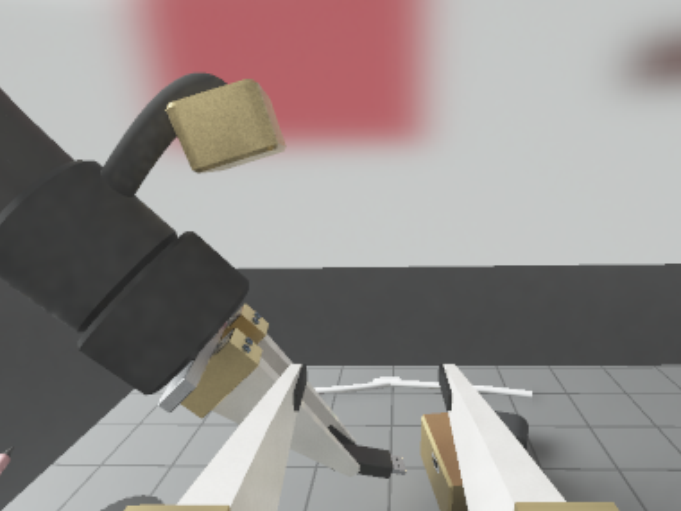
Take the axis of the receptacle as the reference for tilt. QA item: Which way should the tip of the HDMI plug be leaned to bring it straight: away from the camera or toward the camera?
The tip should be leaned 11.9° toward the camera.
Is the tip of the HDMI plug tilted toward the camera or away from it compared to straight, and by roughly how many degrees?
Away from the camera, 11.9°
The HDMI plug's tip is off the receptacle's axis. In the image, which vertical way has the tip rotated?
Down
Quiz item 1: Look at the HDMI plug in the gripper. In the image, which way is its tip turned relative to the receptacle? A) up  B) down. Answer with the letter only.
B
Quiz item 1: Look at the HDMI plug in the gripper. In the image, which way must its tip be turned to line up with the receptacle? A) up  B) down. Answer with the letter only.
A
